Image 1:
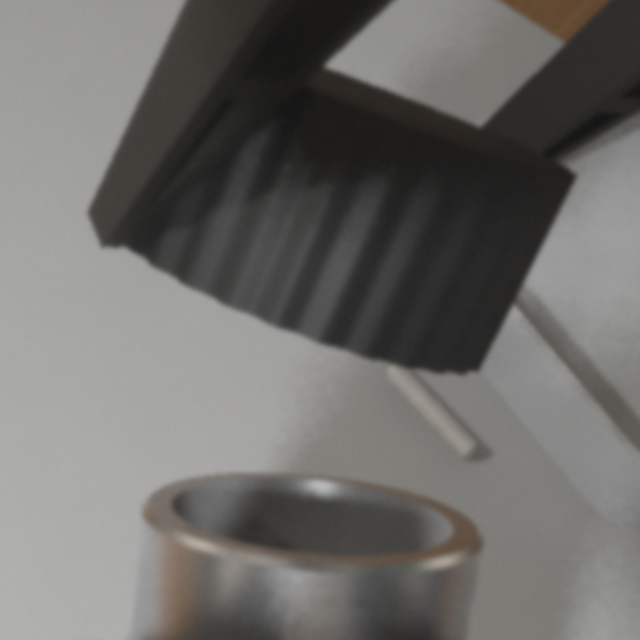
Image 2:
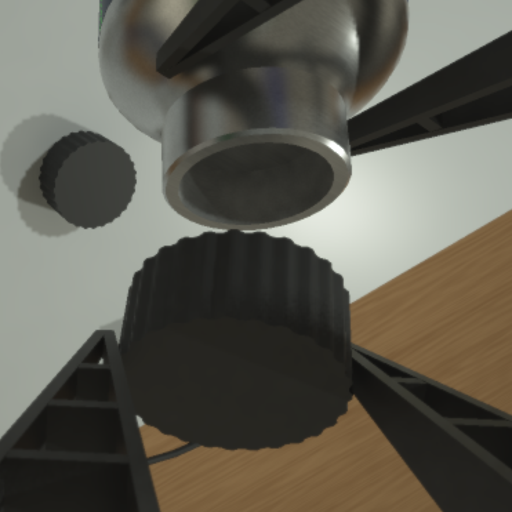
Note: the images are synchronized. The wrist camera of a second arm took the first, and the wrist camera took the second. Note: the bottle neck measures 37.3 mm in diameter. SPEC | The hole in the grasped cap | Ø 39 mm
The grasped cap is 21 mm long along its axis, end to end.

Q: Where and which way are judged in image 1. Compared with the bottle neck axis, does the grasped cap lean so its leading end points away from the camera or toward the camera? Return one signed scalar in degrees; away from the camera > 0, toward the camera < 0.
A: 4
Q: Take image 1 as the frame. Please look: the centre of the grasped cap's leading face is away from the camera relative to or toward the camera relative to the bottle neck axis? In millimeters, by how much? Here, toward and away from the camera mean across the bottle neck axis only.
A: Away, 8 mm
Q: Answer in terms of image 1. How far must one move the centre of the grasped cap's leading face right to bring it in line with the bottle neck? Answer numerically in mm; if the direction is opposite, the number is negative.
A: 4
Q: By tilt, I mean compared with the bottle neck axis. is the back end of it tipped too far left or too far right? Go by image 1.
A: right
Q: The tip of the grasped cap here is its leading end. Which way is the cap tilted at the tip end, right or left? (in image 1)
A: Left
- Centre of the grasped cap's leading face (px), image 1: (294, 289)
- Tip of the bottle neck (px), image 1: (309, 513)
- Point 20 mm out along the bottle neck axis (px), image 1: (332, 330)
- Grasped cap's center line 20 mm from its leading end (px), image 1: (372, 105)
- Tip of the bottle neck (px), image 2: (254, 187)
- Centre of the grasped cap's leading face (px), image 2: (235, 306)
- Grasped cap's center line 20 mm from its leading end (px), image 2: (229, 387)
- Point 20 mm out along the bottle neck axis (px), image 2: (259, 275)
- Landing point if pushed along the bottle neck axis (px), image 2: (230, 208)
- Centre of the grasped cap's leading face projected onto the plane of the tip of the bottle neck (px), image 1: (271, 491)
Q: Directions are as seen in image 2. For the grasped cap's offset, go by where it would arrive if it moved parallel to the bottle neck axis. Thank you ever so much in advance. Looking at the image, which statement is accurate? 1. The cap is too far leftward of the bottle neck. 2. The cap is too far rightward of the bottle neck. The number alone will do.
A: 1
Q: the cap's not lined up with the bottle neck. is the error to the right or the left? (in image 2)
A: to the left
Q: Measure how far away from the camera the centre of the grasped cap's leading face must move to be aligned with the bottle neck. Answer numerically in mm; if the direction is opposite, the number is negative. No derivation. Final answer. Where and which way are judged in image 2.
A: -8
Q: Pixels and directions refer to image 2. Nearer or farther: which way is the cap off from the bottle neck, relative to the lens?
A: Farther
